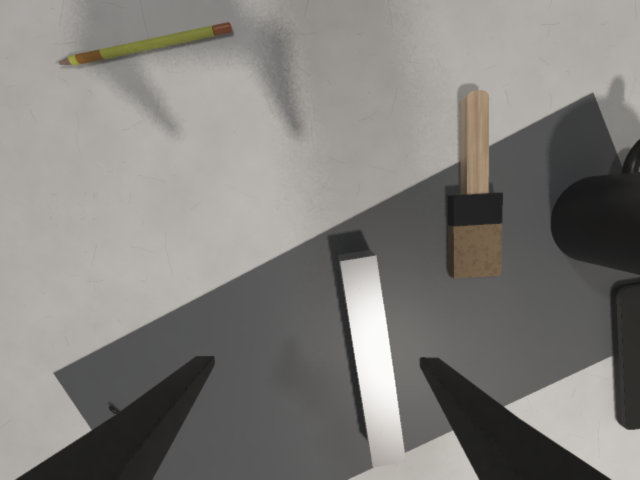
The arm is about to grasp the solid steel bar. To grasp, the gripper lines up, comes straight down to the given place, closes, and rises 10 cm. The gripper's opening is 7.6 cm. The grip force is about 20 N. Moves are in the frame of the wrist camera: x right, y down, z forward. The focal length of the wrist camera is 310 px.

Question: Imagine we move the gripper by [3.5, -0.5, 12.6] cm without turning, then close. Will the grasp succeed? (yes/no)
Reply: no

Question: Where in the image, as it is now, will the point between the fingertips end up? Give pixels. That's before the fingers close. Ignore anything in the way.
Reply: [363, 290]

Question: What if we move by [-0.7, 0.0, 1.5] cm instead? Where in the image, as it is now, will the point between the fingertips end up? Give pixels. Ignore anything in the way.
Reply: [299, 346]

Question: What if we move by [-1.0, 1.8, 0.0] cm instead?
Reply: [289, 410]

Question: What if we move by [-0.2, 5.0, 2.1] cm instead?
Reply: [313, 456]

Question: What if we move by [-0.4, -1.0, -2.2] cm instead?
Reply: [304, 356]
